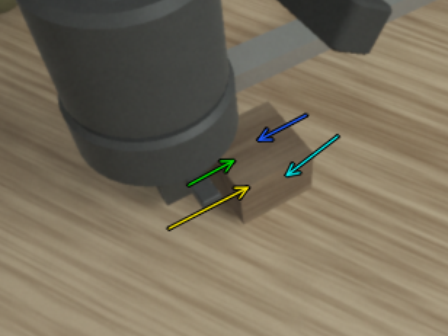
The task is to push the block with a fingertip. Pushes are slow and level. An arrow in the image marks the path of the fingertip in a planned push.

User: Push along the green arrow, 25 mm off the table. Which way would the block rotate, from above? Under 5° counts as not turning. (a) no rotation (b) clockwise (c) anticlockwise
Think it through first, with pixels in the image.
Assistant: The push goes from (188, 185) to (233, 160).
In the image, it goes mostly right.
The center of mass is at (256, 162). Projected to the push's height, it's at (255, 149).
The push's line passes through the center of mass.
Pushing right, through the center of mass, slides it with almost no turn.
Answer: a
